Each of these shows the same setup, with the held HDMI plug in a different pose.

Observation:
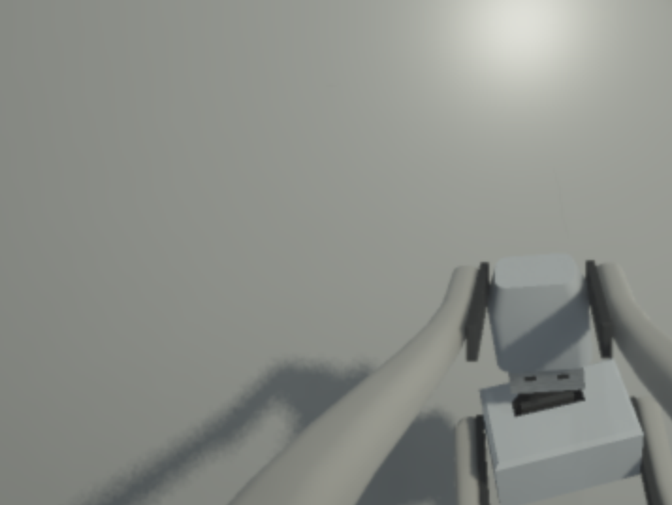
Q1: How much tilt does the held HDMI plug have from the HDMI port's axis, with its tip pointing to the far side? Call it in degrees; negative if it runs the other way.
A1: -2
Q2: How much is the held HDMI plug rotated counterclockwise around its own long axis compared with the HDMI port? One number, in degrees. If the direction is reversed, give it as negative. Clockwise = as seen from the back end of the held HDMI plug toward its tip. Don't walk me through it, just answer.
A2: -13
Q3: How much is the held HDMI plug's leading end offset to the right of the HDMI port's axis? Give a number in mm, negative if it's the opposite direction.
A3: 0.3
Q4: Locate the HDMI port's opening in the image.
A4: x=547, y=397

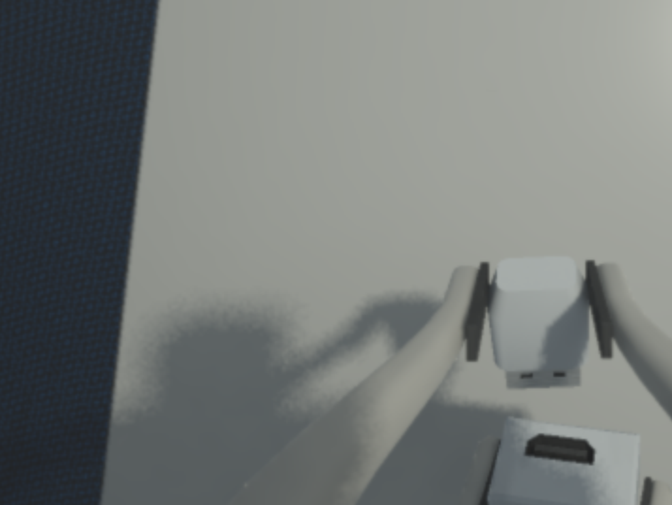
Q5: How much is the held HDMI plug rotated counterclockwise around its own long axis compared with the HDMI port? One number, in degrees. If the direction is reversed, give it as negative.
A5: 11
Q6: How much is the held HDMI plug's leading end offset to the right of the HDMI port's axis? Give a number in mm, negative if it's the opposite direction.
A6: -1.7
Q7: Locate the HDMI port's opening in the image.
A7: x=560, y=448

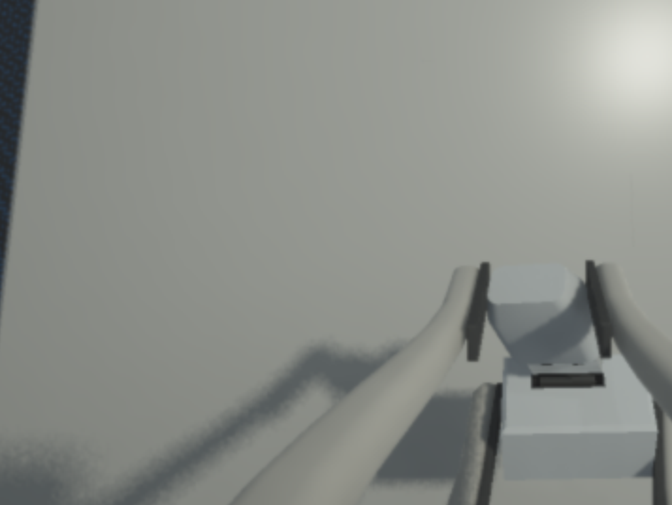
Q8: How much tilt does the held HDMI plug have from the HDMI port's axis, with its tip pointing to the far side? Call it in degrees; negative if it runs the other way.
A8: 14
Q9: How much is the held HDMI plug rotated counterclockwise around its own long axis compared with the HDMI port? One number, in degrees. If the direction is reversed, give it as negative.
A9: -9
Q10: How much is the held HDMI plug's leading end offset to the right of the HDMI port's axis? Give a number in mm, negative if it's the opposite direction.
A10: 0.1
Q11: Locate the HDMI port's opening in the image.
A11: x=567, y=376

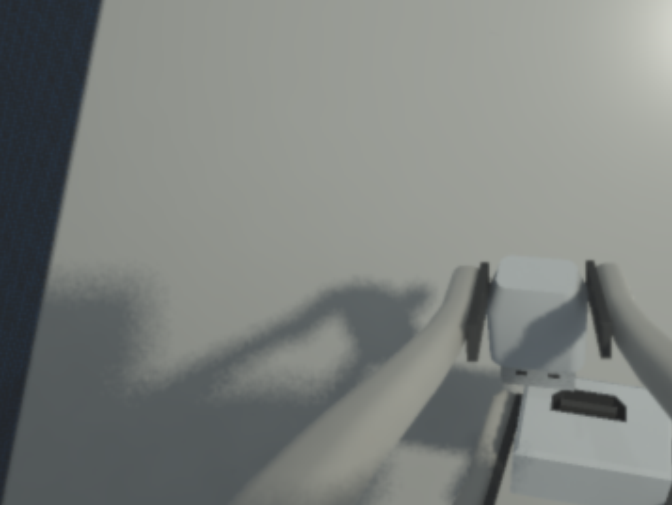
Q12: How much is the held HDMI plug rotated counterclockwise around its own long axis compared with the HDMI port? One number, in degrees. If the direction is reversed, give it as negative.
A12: 1
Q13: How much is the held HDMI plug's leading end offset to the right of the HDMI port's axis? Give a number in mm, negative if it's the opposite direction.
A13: -10.4
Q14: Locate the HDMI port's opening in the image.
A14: x=589, y=403

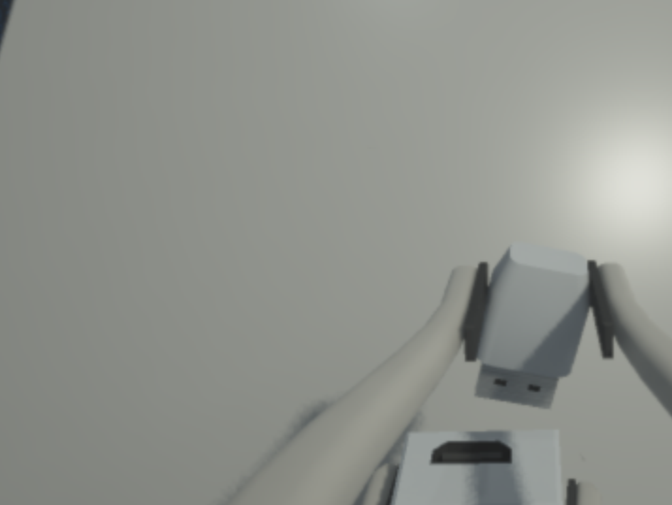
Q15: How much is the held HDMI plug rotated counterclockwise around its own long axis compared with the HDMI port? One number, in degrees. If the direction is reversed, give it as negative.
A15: 0
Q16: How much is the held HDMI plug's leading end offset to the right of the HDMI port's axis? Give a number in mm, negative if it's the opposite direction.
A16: 8.1
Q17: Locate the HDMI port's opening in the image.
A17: x=471, y=452

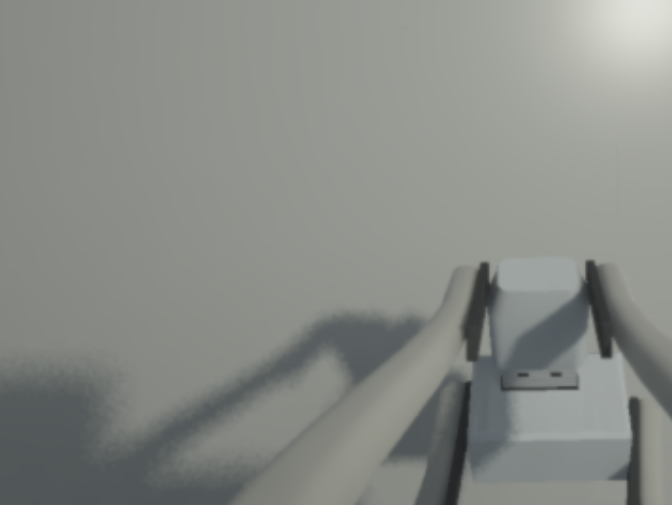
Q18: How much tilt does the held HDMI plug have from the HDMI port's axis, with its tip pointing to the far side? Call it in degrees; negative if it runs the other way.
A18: 0
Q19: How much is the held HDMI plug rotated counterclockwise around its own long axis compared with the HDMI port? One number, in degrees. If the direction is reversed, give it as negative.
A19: 0
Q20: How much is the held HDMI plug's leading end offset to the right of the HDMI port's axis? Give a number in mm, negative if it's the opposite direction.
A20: 0.0
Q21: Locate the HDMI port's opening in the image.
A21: x=539, y=377

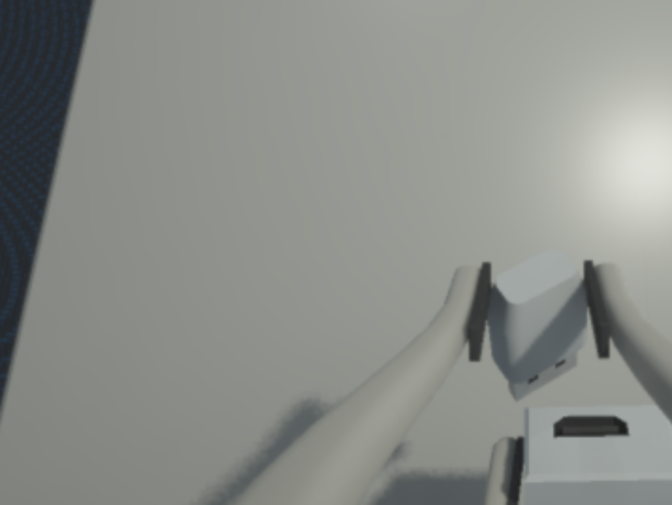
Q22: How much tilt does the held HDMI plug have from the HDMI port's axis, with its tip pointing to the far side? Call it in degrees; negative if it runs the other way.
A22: 15
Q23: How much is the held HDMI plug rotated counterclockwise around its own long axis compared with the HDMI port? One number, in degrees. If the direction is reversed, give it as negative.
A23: 32
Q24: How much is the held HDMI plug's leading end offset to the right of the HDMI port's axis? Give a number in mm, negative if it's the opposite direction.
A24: -9.7
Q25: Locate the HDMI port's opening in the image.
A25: x=590, y=426

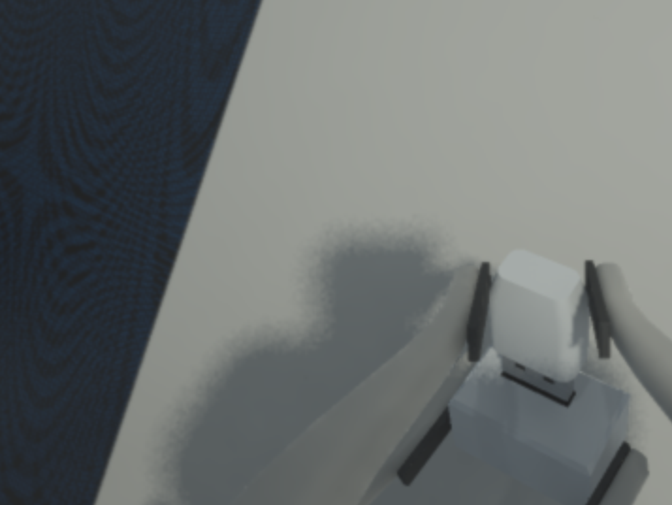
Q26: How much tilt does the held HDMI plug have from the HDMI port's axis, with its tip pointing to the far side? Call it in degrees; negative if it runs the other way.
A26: 0
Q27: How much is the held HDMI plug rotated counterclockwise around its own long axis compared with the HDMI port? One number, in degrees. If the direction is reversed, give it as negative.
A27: 0
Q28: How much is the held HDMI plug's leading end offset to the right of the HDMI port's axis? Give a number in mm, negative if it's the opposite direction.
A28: 0.1
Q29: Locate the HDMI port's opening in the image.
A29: x=540, y=380
